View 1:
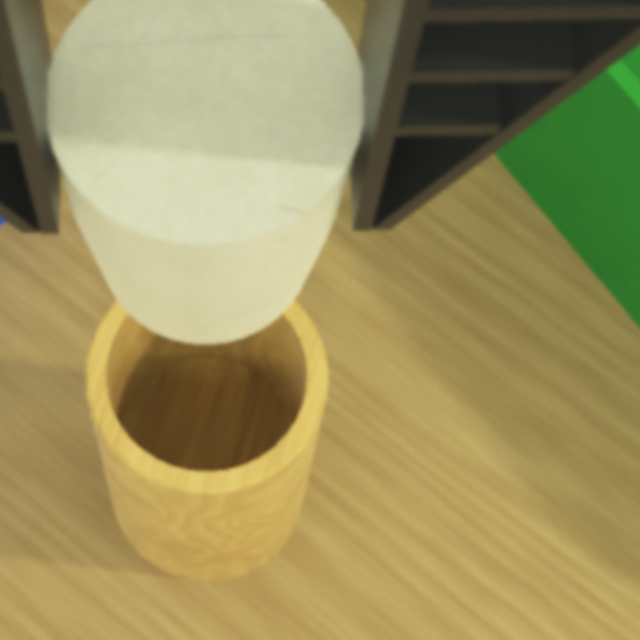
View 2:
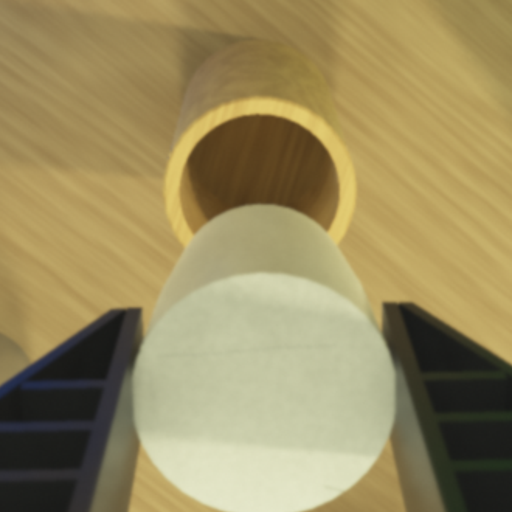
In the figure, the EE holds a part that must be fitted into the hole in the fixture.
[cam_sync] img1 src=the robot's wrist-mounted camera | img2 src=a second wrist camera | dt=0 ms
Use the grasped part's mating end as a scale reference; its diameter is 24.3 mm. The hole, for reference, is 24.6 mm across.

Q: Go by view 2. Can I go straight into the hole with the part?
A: Yes. It's lined up and straight, so push it straight in.
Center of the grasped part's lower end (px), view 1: x=205, y=243
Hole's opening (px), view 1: x=206, y=373
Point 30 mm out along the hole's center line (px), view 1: x=205, y=286
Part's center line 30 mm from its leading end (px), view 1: x=204, y=104
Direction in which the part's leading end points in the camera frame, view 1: [0.07, 0.34, 0.94]
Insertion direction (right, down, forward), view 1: [0.07, 0.34, 0.94]
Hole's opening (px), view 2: x=259, y=192
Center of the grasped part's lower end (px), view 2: x=261, y=286
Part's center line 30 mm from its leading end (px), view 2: x=263, y=392
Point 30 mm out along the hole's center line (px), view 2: x=261, y=254
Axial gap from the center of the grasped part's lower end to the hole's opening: 42.0 mm
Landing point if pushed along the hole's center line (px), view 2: x=259, y=192
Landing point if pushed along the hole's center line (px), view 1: x=206, y=373
